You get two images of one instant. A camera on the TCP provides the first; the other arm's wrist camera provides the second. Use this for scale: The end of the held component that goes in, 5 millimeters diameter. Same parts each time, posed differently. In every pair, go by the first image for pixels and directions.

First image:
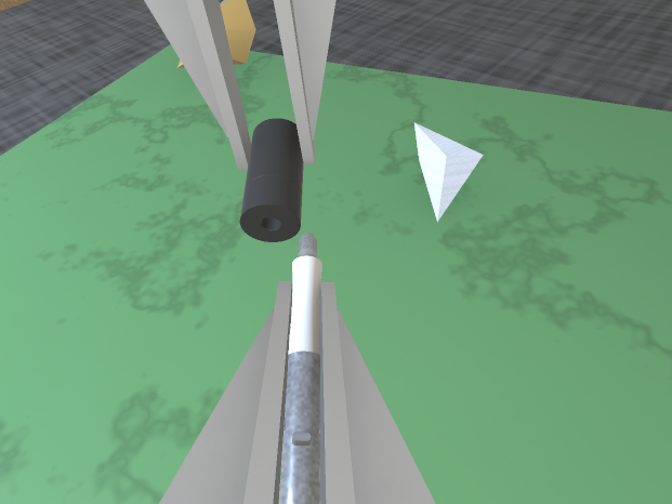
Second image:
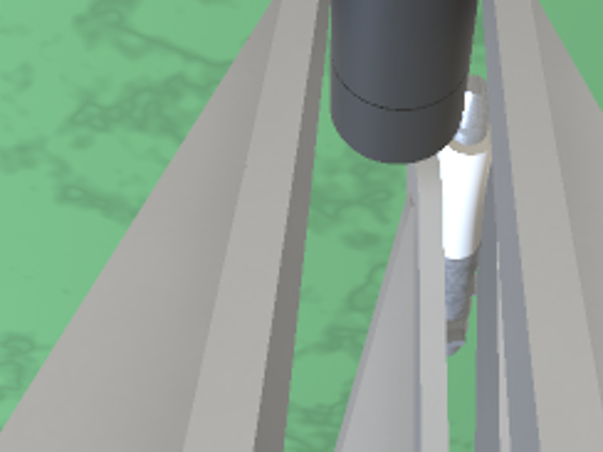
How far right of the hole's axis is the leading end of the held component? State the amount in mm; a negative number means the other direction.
10.7
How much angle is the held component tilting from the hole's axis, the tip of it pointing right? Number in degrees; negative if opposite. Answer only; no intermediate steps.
0

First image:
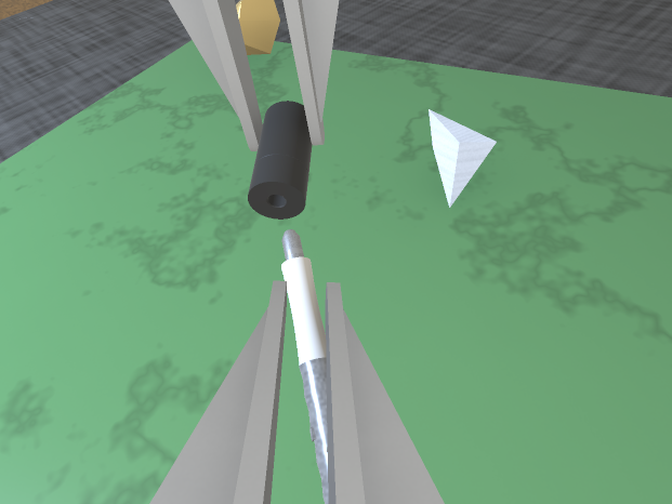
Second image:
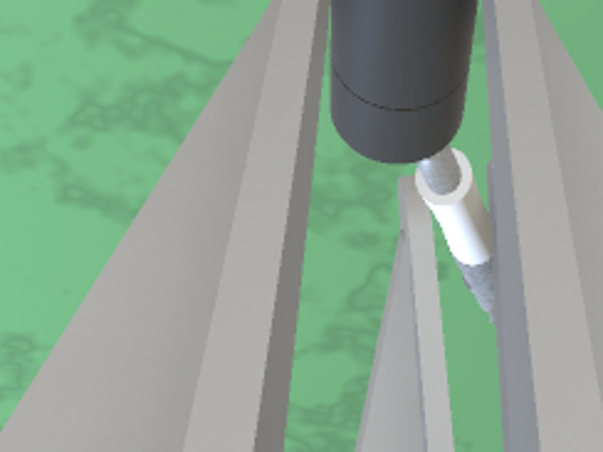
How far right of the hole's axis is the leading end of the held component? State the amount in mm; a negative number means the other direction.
4.8
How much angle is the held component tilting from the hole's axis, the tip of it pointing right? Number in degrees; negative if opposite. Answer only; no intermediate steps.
-17

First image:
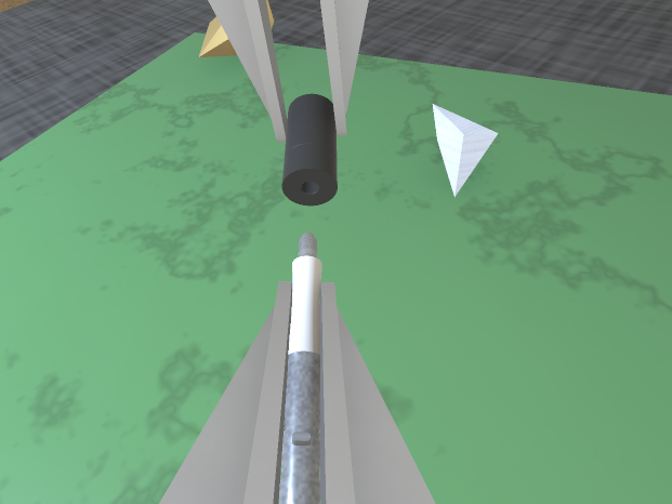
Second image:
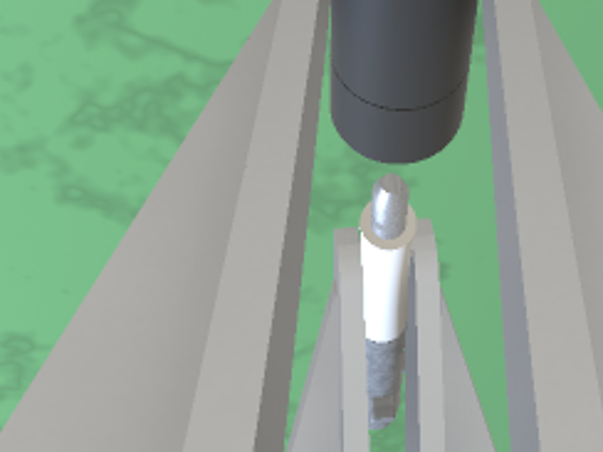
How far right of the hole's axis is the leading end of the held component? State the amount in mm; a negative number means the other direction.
0.0
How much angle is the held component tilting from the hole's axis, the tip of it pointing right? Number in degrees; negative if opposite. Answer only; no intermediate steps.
0

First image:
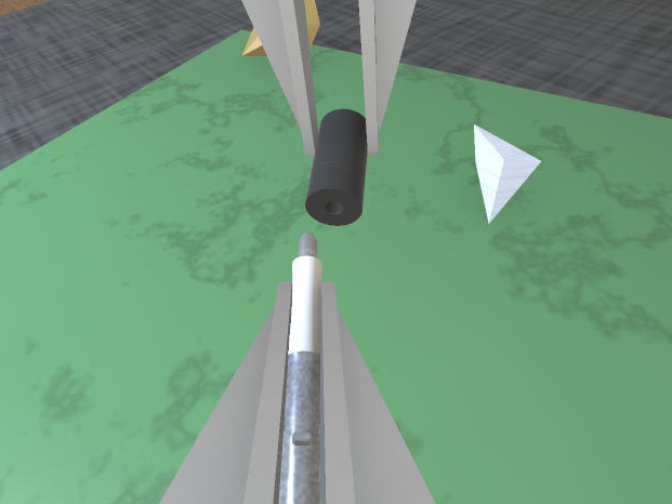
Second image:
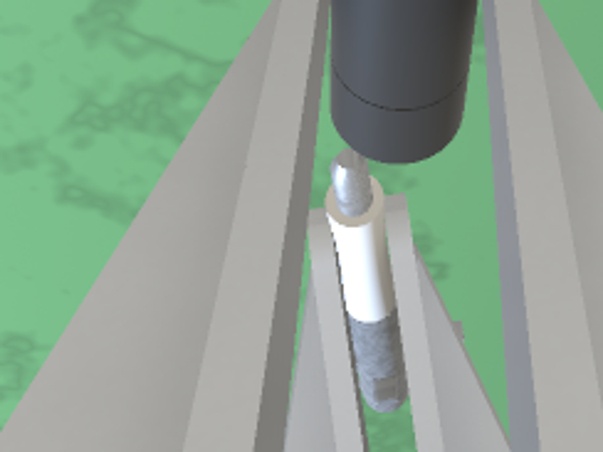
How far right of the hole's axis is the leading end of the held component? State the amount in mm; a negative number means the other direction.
-6.0
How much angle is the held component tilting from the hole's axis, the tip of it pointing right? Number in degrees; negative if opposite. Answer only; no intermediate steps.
-6
